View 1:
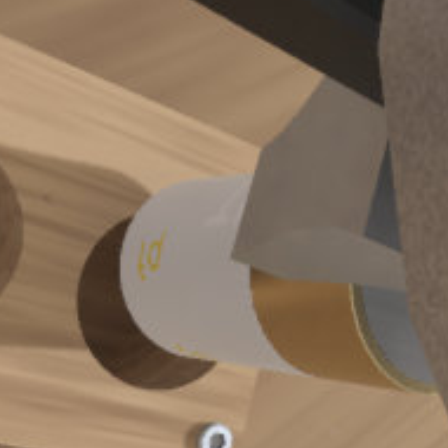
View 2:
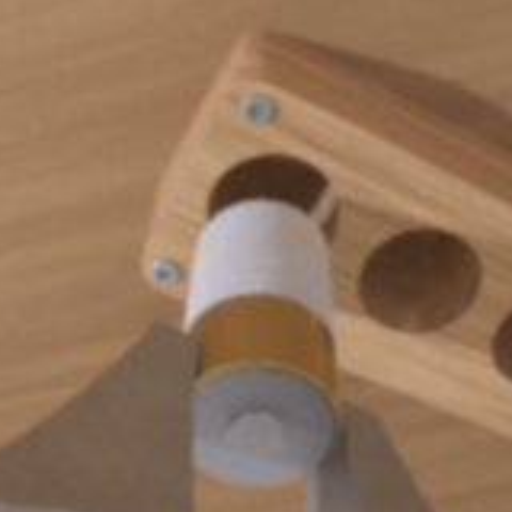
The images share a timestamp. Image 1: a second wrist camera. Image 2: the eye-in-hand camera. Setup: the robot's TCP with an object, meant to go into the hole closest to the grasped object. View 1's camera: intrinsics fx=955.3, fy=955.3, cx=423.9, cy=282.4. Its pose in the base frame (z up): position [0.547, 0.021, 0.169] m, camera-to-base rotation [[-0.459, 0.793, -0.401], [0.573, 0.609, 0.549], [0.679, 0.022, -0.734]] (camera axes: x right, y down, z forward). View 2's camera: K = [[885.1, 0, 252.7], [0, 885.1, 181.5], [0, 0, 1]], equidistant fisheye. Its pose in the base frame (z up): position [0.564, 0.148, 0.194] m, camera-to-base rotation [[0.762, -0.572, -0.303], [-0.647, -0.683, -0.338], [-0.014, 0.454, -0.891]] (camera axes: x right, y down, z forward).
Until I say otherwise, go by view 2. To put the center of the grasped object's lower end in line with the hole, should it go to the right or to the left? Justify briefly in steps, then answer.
Tip at (262, 257), hole at (272, 214)
Gap along the axis ≈ 9.3 mm
Pushed straight in, it lands at (262, 234)
Its miss has a component of 10.1 px to the left
Scale that way ≈ 4.87 px/mm
Offset = 10.1 / 4.87 = 2.1 mm
Answer: Right
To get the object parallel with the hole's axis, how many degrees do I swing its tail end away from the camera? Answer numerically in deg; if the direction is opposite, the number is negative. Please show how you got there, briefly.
If it were straight, the object would be seen about 32° from end-on
It's seen about 31° from end-on
Its tail end leans 32 - 31 = 1° nearer to the camera, so its tip points further from the camera
Answer: 1
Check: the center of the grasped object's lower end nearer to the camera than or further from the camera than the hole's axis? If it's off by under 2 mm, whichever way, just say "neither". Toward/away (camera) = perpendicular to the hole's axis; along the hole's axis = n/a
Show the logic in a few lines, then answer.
View 2: tip at (262, 257), hole at (272, 214)
View 1: tip at (202, 268), hole at (165, 300)
Let g be the gap along the axis, d the offset away from view 2's camera, and s the offset to the right in view 2
s ≈ -2.1 mm
In view 2 it looks 8.5 mm out along the axis: 0.49 g + 0.87 d + 0.01 s = 8.5
In view 1 it looks 4.9 mm out along the axis: 0.46 g - 0.26 d - 0.85 s = 4.9
Solving: g = 9.3 mm, d = 4.5 mm
Answer: Further
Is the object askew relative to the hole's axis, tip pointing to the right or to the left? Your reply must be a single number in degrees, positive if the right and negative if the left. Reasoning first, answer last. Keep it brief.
Tip at (262, 257)
50 mm back along its center line: (255, 430)
If it were straight, that would be at (260, 431)
The difference has a component of 4.7 px to the left
At about 6.64 px/mm, that's 4.7 / 6.64 = 0.7 mm
Its tail end leans asin(0.7 / 50) = 1° that way, so its tip points to the right
Answer: 1
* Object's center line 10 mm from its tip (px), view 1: (240, 269)
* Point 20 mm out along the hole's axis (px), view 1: (235, 305)
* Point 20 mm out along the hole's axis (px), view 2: (273, 267)
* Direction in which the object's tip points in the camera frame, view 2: [0.03, -0.45, 0.89]
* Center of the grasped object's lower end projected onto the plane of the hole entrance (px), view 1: (171, 267)
